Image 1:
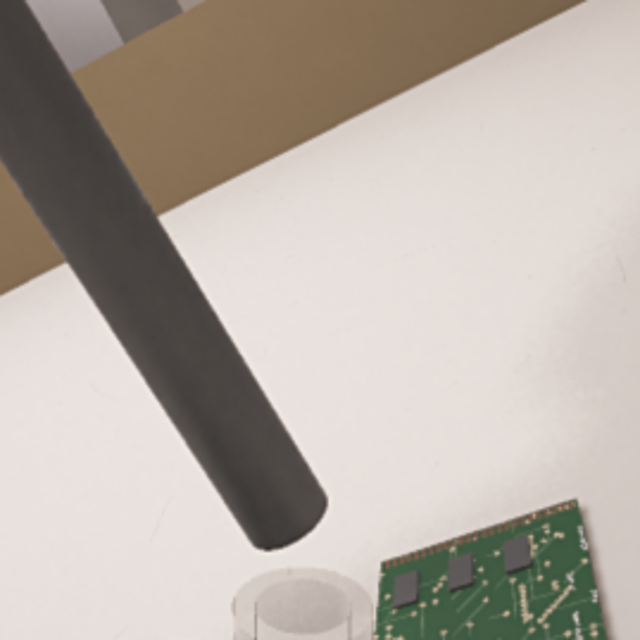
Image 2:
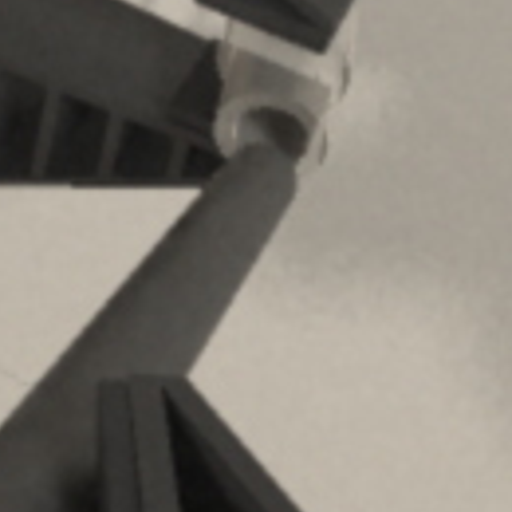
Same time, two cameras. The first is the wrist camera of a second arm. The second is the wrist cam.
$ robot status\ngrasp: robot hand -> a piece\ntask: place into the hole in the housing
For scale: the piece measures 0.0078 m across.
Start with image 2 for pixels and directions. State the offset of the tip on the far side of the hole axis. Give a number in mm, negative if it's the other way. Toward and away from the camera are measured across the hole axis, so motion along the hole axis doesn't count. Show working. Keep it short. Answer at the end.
Image 2: tip at (260, 179), hole at (270, 137)
Image 1: tip at (288, 517), hole at (302, 605)
Let g be the gap along the axis, d the offset away from image 2's camera, and s the offset to the right in image 2
s ≈ -0.3 mm
In image 2 it looks 4.6 mm out along the axis: 0.64 g + 0.77 d = 4.6
In image 1 it looks -1.3 mm across the axis (right is positive): 1.0 d - 0.08 s = -1.3
Solving: g = 8.8 mm, d = -1.3 mm
=> -1.3
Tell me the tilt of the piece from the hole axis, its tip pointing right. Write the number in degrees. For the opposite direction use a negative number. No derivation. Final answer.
6
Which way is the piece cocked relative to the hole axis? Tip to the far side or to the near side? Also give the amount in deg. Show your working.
If it were straight, the piece would be seen about 41° from end-on
It's seen about 14° from end-on
Its back end leans 41 - 14 = 27° to the near side, so its tip points to the far side
=> 27 deg to the far side
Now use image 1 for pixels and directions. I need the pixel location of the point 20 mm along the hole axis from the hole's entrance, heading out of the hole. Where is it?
(302, 393)
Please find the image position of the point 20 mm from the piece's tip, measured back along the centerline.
(172, 334)
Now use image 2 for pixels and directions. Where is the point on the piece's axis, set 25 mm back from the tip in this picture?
(223, 231)
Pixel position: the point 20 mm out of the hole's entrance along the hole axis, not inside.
(249, 261)
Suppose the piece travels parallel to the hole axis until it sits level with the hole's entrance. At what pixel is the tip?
(269, 128)
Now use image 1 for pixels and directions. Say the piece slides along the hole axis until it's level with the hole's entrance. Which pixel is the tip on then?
(288, 607)
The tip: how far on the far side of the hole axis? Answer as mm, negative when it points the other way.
-0.4
